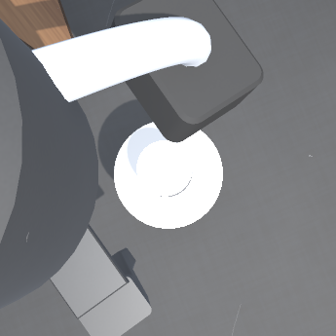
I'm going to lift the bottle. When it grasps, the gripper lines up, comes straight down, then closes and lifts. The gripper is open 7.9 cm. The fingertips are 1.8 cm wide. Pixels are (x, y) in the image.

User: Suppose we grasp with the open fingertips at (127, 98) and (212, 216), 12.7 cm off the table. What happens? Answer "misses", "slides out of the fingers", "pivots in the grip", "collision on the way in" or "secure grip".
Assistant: secure grip
